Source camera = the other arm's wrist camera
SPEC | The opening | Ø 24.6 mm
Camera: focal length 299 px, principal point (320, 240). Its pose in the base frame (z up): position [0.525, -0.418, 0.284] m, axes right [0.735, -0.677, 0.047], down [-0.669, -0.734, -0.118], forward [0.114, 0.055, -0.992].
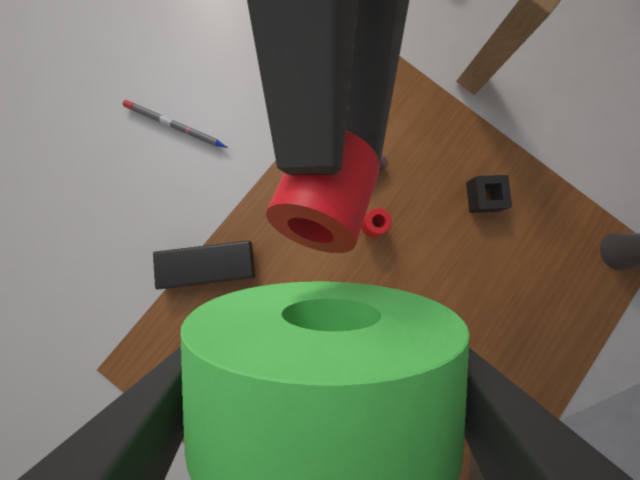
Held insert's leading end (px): (310, 231)
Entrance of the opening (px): (331, 312)
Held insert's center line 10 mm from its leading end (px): (323, 198)
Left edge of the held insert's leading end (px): (266, 217)
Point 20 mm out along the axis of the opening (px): (331, 232)
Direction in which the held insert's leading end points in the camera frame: [-0.32, 0.87, -0.38]
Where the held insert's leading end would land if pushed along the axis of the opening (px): (310, 309)
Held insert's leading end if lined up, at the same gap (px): (331, 231)
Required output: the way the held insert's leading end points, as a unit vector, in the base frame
[-0.86, -0.44, 0.26]
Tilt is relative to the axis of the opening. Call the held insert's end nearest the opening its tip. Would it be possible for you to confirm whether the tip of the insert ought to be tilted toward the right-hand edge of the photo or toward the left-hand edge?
It ought to be tilted toward the right-hand edge.
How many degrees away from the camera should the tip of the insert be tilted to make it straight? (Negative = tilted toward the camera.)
28°
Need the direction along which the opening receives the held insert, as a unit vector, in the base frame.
[-0.66, -0.72, -0.20]
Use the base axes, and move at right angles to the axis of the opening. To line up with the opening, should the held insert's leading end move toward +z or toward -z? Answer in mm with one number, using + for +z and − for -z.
2
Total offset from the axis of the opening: 6 mm
